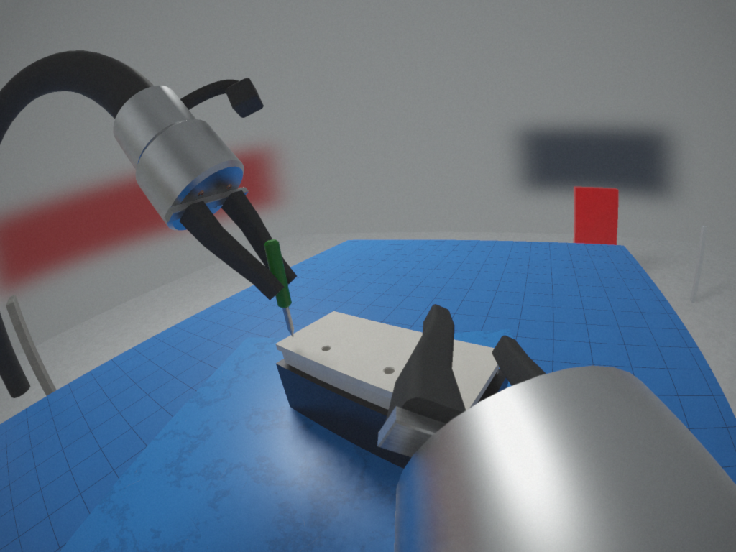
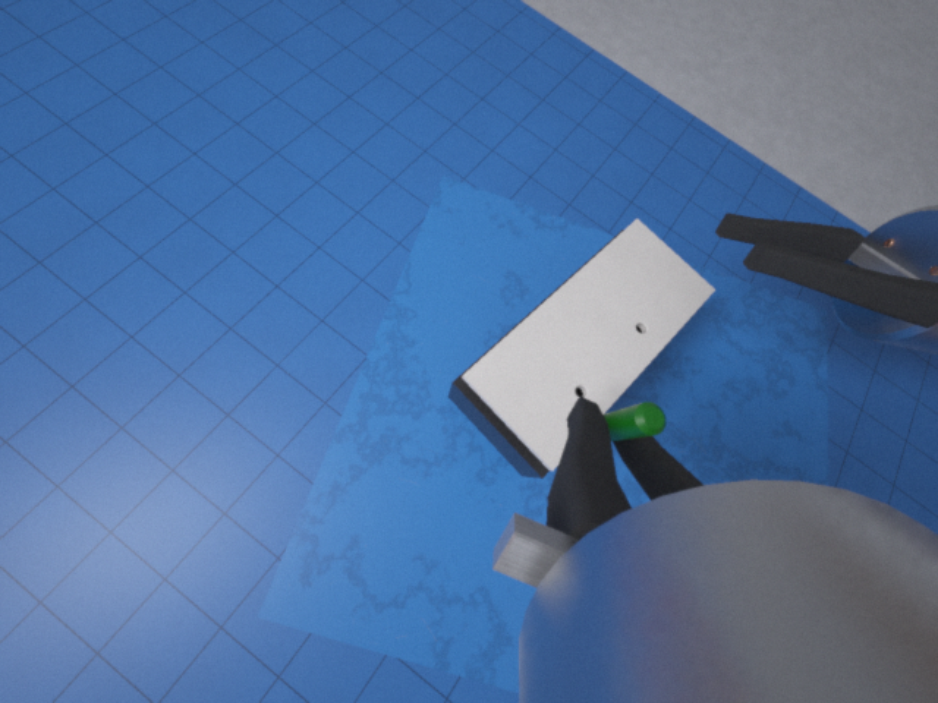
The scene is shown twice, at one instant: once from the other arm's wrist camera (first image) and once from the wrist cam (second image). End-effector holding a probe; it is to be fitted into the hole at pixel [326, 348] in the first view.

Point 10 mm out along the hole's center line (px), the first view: (323, 337)
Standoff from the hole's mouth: 7 mm
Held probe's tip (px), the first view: (292, 337)
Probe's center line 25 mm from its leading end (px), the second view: (587, 432)
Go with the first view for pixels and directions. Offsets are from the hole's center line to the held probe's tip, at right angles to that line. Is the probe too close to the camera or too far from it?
Too far
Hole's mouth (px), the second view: (581, 391)
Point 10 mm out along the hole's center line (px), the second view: (588, 388)
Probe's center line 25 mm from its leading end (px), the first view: (285, 308)
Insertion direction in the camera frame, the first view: [0.13, 0.94, 0.31]
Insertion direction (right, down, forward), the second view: [-0.14, 0.29, 0.95]
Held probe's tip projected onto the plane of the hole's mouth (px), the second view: (563, 437)
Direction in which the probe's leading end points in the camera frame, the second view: [-0.14, 0.29, 0.95]
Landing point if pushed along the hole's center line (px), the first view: (295, 345)
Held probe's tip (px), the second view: (568, 436)
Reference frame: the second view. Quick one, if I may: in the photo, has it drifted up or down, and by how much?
Down, 20 mm
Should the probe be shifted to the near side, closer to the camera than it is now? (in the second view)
No
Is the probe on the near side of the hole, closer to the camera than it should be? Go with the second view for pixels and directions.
Yes
